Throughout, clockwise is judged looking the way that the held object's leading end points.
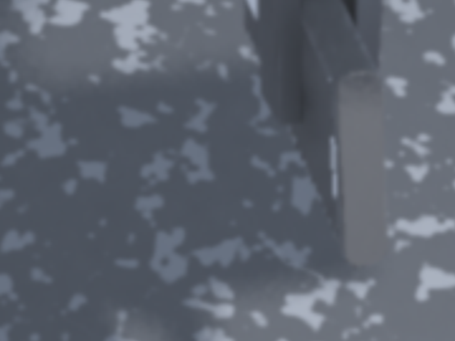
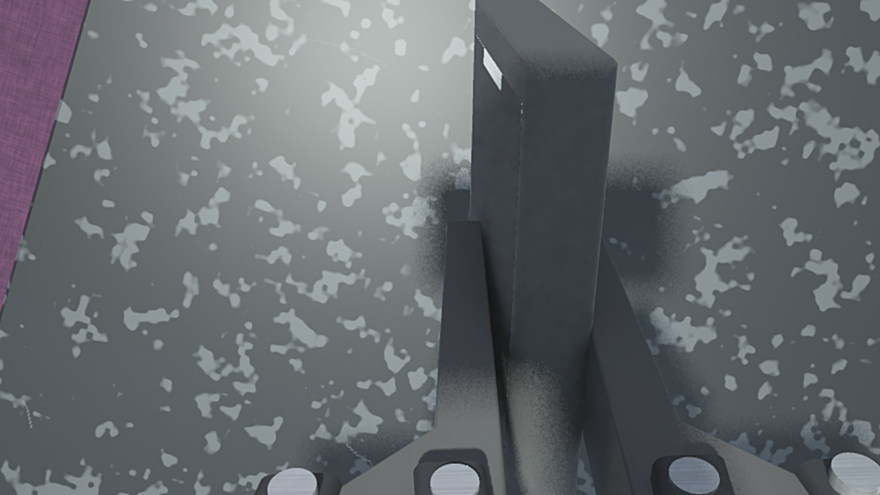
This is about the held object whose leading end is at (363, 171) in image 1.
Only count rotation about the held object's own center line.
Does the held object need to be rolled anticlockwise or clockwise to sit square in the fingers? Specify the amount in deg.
5° anticlockwise
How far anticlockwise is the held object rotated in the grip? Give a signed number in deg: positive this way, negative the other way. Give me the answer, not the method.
-5
